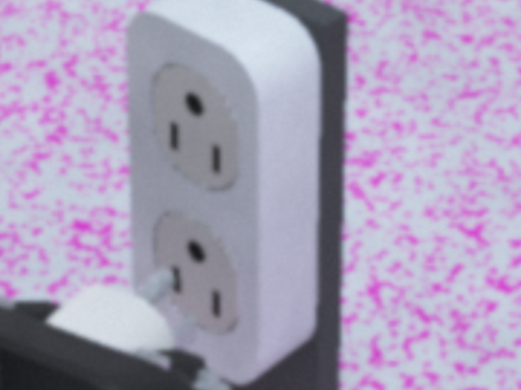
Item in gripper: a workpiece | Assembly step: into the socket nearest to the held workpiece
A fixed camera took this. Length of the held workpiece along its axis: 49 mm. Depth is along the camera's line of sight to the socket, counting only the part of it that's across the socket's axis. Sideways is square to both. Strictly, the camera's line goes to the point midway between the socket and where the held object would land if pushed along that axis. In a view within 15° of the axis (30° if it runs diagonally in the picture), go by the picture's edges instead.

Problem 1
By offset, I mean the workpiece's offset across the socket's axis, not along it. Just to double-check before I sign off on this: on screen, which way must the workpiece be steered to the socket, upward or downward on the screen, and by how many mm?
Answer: Upward, 1.4 mm

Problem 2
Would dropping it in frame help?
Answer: No

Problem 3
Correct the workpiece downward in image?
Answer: No

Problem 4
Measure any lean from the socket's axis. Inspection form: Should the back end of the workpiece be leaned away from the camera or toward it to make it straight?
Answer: The back end should be leaned 7.1° away from the camera.

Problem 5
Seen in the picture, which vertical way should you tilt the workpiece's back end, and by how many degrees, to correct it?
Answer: Up, 7.8°

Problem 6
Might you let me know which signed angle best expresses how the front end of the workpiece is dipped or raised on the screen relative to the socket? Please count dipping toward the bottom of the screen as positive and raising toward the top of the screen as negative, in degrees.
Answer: -7.8°
